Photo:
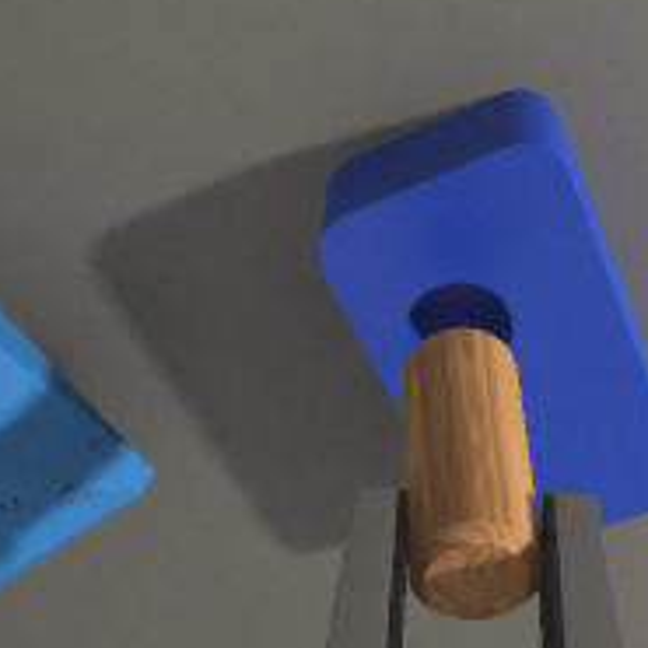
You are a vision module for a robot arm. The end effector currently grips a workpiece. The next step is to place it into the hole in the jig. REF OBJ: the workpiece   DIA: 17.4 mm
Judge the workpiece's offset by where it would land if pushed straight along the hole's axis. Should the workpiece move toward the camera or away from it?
away
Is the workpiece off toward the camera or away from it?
toward
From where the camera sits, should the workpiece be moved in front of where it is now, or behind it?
behind
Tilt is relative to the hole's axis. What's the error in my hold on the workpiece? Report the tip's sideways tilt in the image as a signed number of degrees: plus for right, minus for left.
-2°
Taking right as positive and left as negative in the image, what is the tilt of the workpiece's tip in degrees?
-2°
